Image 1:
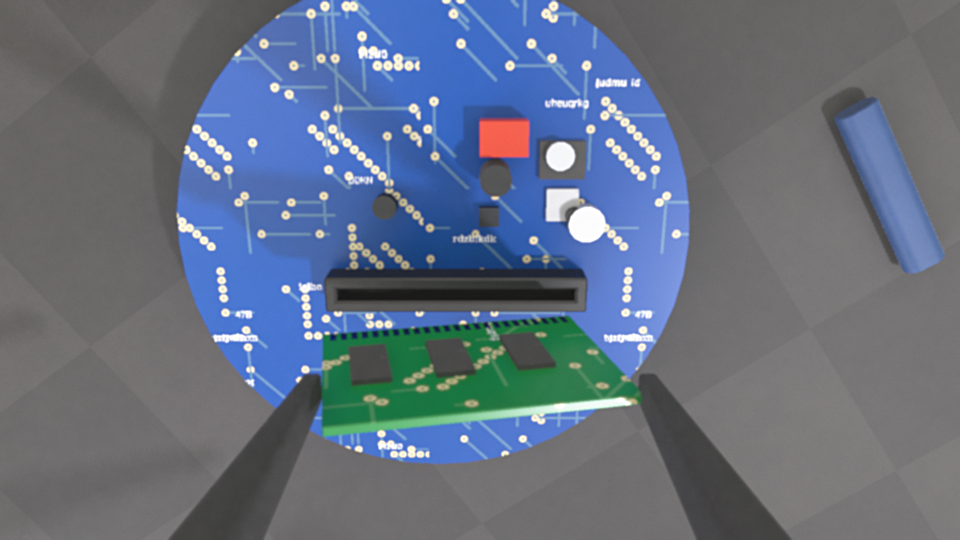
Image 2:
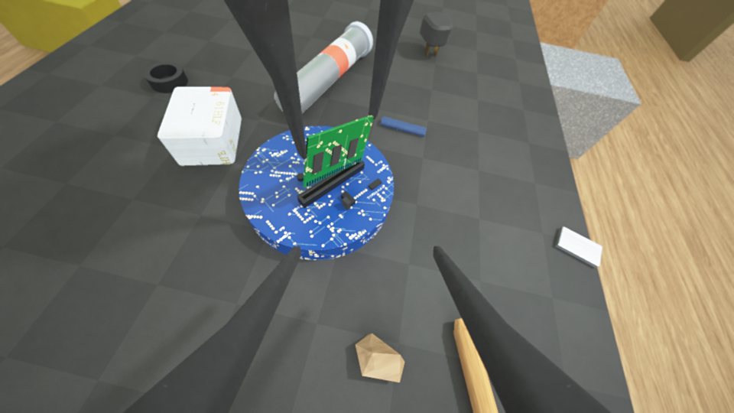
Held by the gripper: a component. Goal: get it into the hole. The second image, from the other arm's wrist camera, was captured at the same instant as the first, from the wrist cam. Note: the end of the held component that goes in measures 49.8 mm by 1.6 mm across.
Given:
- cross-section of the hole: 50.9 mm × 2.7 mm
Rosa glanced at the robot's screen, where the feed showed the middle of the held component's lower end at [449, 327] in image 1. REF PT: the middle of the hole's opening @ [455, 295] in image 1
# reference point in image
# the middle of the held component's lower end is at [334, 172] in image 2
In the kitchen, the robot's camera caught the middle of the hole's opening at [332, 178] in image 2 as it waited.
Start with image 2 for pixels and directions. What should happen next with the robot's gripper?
Tilt the component's back end 8.2° left and 8.7° toward the camera, pivoting on its leading end. Move the component 1.2 mm left and 3.0 mm away from the camera. Then push it straight in.
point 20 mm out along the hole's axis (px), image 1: [452, 332]
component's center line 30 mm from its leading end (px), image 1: [480, 393]
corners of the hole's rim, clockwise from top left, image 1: [335, 289], [575, 289], [575, 301], [336, 301]
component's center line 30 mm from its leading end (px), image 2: [341, 135]
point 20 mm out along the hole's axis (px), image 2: [332, 159]
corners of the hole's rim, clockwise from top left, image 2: [301, 196], [358, 160], [360, 162], [304, 198]
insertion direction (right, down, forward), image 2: [-0.10, 0.52, 0.85]
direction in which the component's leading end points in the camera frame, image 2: [-0.23, 0.63, 0.74]
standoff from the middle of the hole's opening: 10.2 mm
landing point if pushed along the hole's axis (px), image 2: [334, 181]
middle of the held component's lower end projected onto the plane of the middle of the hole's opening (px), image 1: [451, 309]
